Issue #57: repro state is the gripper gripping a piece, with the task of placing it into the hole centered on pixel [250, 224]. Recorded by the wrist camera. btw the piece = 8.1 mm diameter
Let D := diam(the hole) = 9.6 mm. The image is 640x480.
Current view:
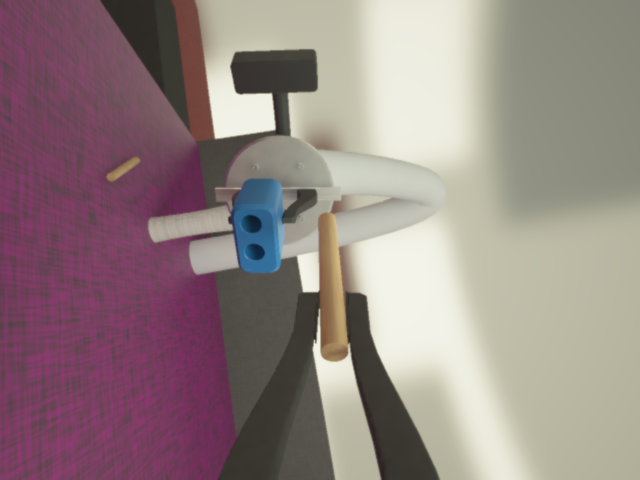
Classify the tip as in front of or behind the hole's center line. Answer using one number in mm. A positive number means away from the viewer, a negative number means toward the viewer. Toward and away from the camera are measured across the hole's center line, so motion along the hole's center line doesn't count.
-7.6
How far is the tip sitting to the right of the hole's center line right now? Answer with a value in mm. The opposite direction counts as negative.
34.1
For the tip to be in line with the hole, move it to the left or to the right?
left
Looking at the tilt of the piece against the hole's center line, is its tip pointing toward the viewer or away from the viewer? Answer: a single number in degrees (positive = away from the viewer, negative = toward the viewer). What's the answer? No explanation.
-1
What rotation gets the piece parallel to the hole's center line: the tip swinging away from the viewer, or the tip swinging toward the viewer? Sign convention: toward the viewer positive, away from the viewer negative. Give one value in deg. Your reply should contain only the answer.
-1
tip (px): (326, 220)
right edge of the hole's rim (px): (261, 225)
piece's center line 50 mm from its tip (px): (331, 292)
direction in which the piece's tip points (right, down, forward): [-0.01, -0.54, 0.84]
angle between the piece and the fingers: 3°
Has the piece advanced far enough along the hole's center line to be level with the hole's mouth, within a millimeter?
yes
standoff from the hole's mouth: 0.2 mm
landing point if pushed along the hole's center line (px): (326, 219)
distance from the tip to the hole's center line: 35.0 mm
